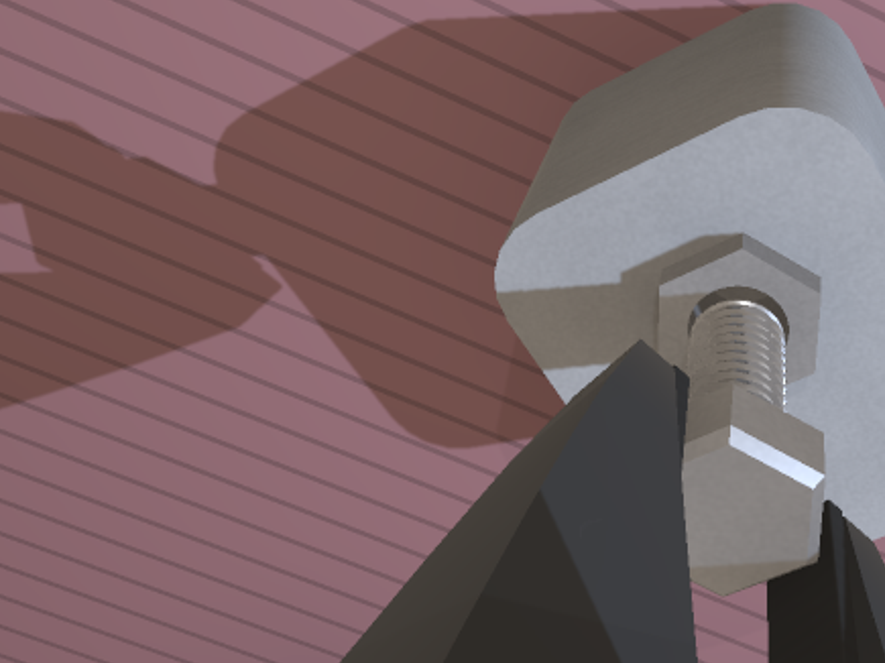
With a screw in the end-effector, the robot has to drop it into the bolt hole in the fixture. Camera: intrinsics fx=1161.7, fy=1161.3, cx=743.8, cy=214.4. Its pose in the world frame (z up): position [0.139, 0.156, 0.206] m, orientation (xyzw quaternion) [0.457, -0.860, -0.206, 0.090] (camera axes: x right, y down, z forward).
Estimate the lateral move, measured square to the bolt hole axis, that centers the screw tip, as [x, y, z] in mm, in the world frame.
[0.1, 0.0, 0.0]
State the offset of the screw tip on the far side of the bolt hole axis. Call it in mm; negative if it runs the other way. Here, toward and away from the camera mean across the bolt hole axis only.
0.1
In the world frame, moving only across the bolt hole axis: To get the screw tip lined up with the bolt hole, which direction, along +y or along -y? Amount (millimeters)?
0.0 mm
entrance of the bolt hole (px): (738, 330)
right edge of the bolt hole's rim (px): (788, 333)
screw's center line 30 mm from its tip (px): (727, 498)
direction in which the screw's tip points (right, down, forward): [0.03, -0.44, 0.90]
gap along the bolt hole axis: 1.8 mm
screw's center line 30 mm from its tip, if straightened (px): (727, 497)
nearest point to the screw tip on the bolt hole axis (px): (737, 337)
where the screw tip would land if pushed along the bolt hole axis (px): (738, 330)
